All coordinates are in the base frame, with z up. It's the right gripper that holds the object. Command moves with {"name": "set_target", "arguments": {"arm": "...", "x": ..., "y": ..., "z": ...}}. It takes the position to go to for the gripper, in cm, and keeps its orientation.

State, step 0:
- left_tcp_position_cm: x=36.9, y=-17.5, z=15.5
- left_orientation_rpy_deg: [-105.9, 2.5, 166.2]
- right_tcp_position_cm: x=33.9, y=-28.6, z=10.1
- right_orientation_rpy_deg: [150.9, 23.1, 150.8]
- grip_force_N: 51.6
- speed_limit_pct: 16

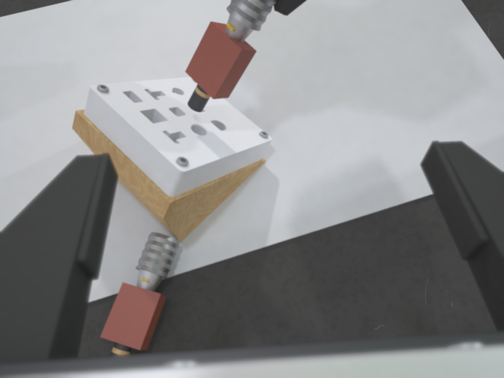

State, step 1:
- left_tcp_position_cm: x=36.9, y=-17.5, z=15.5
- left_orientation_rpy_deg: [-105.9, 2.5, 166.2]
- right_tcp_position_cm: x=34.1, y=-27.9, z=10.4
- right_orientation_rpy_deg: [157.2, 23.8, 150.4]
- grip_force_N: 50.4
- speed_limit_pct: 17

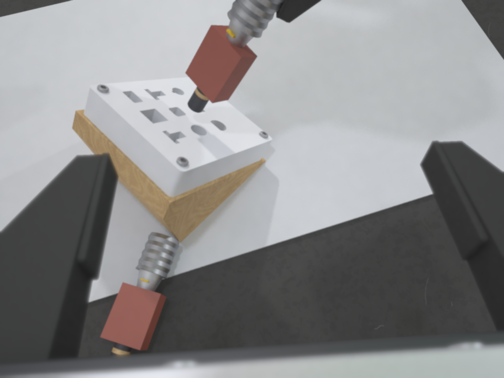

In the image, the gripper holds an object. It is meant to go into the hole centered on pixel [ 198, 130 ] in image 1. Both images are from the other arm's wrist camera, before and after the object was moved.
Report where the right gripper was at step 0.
x=33.9, y=-28.6, z=10.1
